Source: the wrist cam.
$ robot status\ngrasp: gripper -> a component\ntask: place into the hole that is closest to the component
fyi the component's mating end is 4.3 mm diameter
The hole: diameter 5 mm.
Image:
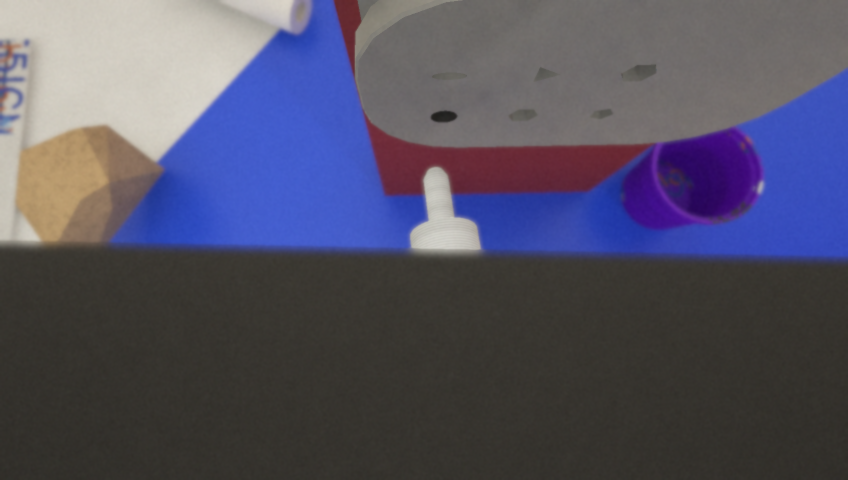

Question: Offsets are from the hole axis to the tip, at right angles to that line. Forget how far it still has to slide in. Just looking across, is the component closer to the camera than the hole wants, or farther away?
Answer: closer
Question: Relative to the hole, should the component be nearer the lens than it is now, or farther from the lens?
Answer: Farther
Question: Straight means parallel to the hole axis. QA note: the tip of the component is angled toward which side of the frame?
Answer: Left
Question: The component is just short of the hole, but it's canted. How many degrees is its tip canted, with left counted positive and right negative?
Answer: +6°
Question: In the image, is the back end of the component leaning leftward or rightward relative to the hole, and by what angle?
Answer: Rightward, 6°
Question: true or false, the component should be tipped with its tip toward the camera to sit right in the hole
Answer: true
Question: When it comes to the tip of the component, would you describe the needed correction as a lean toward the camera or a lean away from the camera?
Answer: Toward
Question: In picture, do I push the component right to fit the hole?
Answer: Yes
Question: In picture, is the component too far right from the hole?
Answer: No
